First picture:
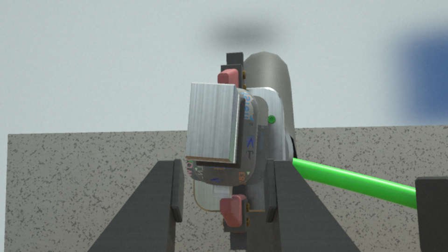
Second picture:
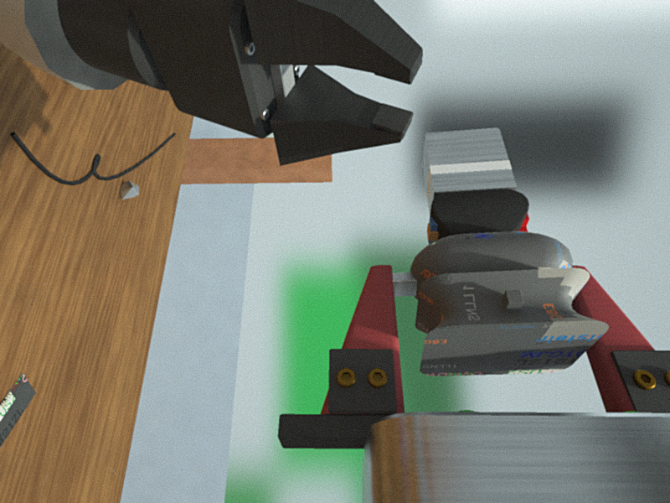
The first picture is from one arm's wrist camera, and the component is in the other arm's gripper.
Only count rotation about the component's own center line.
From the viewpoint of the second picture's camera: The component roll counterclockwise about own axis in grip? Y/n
yes
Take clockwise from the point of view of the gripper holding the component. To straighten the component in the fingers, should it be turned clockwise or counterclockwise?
clockwise
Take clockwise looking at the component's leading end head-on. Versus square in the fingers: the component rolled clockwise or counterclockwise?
clockwise
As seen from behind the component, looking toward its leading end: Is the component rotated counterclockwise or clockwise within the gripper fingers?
counterclockwise
